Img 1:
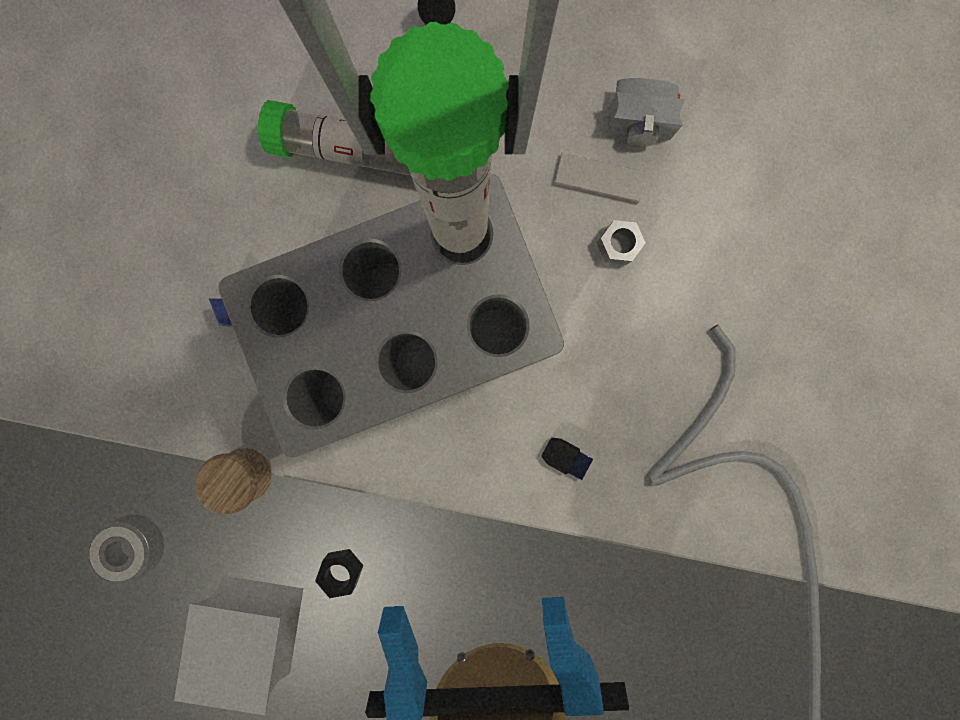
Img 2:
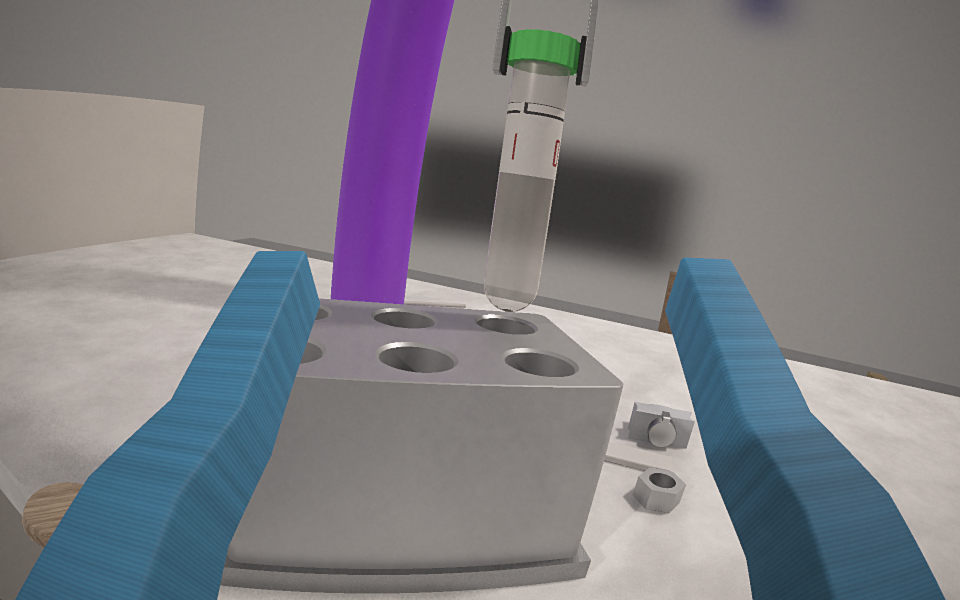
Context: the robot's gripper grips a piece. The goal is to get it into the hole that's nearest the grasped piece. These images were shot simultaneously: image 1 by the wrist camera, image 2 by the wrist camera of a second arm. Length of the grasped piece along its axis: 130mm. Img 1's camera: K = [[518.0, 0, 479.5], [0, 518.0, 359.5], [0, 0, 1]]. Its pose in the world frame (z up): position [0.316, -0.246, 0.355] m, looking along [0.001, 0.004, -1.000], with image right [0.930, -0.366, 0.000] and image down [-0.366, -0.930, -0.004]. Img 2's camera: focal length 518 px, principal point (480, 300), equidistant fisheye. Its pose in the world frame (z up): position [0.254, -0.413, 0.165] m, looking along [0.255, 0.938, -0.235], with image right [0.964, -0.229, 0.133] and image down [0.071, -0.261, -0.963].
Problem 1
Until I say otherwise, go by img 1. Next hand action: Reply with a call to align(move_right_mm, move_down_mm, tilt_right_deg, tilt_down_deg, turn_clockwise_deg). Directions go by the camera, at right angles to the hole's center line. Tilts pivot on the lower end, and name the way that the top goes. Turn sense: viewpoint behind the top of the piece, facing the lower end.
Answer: align(0.6, -0.4, 0, 0, 0)
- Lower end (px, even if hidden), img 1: (460, 231)
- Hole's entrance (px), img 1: (462, 233)
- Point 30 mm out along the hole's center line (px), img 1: (459, 217)
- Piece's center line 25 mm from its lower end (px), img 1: (458, 216)
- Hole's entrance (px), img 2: (506, 324)
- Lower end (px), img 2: (507, 310)
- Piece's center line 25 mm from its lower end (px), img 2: (514, 259)
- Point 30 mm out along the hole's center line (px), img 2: (515, 263)
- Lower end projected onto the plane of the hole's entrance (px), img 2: (505, 324)
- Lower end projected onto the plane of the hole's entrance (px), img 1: (460, 234)
